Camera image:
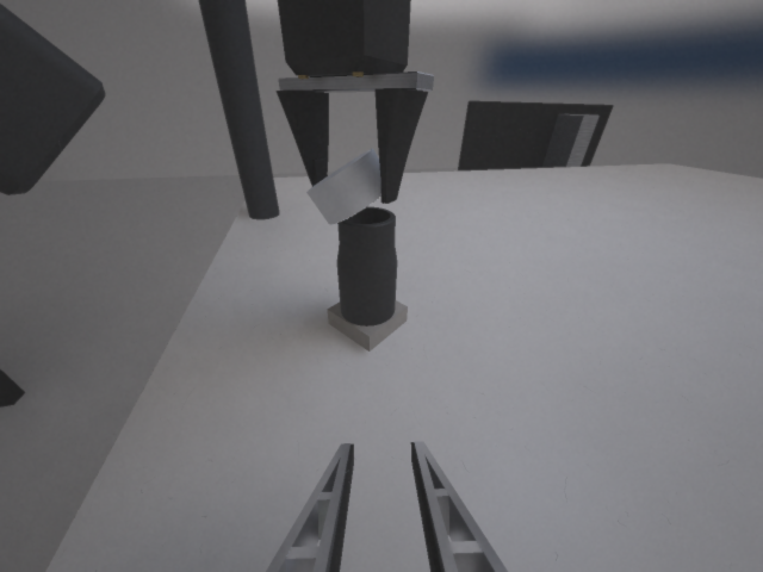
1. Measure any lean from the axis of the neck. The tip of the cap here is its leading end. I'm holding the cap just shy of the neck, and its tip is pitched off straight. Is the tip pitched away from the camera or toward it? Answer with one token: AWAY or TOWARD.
TOWARD
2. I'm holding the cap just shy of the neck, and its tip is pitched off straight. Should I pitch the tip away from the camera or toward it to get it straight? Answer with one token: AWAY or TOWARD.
AWAY
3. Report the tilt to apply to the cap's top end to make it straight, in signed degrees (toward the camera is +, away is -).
+5.1°
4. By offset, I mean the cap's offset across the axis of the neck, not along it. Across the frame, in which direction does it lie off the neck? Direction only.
left
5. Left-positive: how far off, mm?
4.4 mm
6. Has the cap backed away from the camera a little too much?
No
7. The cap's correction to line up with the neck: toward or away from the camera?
Away
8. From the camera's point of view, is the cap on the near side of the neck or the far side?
The near side.
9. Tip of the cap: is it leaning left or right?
Right.
